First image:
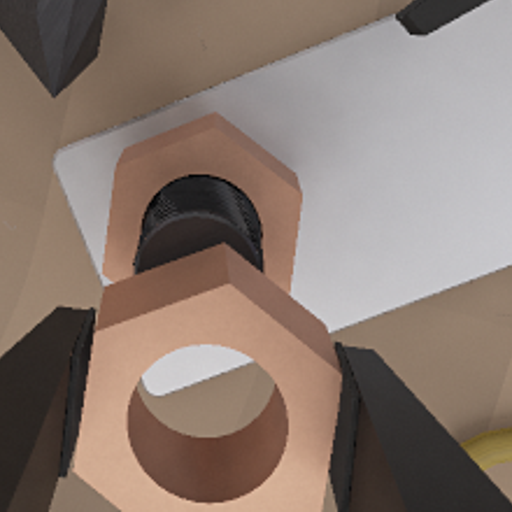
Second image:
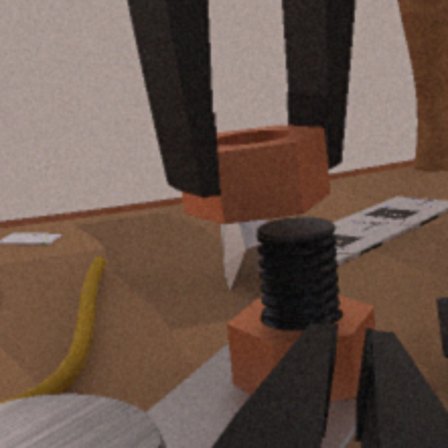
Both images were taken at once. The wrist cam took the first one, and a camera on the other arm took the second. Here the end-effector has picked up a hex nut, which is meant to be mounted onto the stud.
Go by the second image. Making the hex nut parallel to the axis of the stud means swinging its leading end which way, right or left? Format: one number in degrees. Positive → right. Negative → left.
-3

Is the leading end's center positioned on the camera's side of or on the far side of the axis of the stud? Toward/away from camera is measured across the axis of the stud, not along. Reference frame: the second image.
far side

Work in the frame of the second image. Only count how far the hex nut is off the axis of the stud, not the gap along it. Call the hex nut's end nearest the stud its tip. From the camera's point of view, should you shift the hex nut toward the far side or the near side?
The near side

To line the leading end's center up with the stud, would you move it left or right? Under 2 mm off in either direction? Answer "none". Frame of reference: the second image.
right

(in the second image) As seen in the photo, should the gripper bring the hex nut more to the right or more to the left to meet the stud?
It should bring it more to the right.

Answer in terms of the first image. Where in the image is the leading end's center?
[204, 367]

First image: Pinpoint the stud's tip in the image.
[198, 277]

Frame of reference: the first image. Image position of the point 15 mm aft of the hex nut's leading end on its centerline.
[206, 407]

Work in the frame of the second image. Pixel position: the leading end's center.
[258, 204]

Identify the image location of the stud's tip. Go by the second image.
[295, 226]

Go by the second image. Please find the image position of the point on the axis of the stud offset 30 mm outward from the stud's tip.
[288, 123]

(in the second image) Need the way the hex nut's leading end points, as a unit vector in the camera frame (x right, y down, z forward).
[0.11, 0.99, 0.04]

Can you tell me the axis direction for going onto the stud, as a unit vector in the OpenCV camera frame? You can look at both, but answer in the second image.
[0.07, 1.00, 0.04]

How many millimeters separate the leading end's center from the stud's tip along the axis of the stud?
5.2 mm

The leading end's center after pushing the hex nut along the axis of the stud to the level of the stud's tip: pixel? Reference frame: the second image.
[259, 221]

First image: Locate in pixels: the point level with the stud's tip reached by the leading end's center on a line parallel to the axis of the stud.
[205, 355]

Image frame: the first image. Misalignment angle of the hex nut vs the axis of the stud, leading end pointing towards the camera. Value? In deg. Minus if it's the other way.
1

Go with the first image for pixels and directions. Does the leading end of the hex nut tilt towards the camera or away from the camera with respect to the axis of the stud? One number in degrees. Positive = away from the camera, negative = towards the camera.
-1

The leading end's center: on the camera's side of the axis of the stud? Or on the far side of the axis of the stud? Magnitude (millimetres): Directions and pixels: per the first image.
13.7 mm to the far side

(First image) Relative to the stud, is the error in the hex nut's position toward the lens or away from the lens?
Away from the lens
